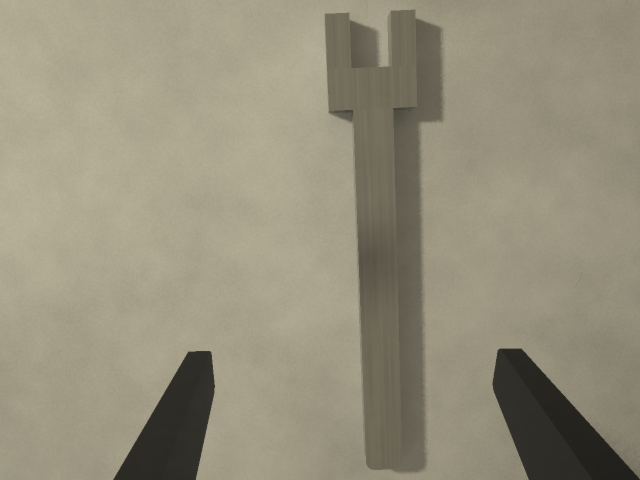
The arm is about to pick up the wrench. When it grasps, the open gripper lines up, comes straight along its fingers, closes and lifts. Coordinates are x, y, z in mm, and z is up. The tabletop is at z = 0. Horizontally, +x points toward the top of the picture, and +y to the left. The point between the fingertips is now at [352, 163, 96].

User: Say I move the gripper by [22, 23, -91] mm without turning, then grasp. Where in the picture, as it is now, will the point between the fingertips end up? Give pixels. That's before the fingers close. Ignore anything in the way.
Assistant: [284, 233]

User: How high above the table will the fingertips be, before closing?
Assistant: 5 mm

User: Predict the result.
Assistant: A finger hits the wrench on the way in.
